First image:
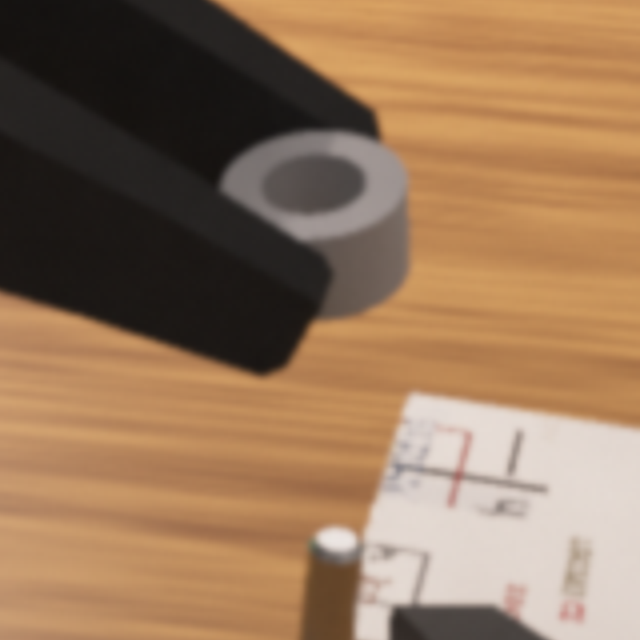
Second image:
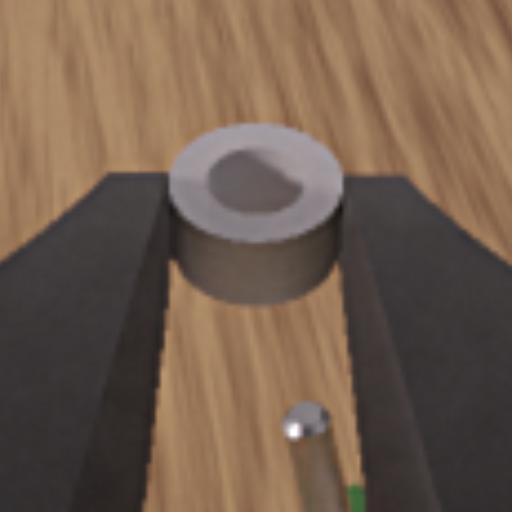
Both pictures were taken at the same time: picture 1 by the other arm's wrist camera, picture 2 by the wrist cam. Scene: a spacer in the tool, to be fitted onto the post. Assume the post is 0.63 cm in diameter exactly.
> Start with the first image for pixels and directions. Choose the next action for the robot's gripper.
Tilt the spacer's back end 8° right and 9° to the far side, pivoting on its lower end. Shift the spacer 4.7 mm right. Then guide it straight on.
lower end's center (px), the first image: (320, 268)
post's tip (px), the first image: (337, 539)
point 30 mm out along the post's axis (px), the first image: (363, 294)
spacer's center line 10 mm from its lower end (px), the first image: (313, 186)
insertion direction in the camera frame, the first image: [-0.06, 0.81, 0.59]
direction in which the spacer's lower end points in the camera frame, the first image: [0.09, 0.71, 0.70]
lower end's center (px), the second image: (256, 247)
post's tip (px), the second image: (304, 414)
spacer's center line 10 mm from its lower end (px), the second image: (256, 182)
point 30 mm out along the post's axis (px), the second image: (262, 232)
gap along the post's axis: 31.8 mm
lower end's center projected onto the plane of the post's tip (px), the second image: (302, 441)
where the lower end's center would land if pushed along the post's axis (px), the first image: (295, 529)
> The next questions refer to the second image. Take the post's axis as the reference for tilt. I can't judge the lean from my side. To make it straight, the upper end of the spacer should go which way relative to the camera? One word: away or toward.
away
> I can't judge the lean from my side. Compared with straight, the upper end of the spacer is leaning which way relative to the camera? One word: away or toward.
toward
